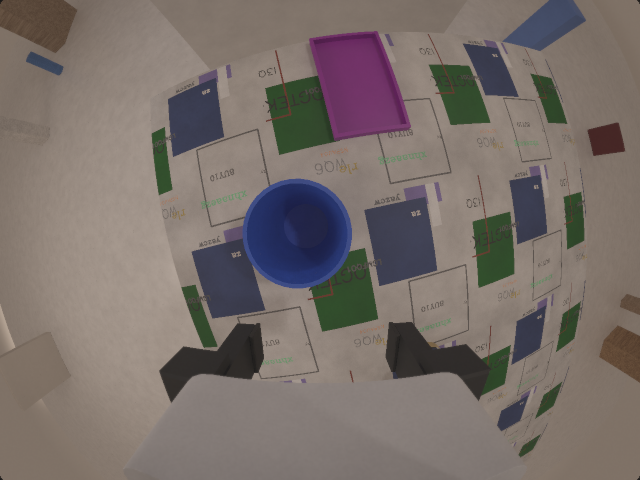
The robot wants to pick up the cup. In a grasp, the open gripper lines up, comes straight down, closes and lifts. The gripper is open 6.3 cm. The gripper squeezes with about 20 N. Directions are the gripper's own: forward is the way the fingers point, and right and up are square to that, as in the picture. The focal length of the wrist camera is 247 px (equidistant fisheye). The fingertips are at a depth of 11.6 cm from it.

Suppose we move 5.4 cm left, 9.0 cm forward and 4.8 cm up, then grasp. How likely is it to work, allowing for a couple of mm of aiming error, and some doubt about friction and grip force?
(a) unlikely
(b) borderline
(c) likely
c

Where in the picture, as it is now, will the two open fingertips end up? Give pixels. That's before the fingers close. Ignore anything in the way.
(223, 232) and (295, 231)
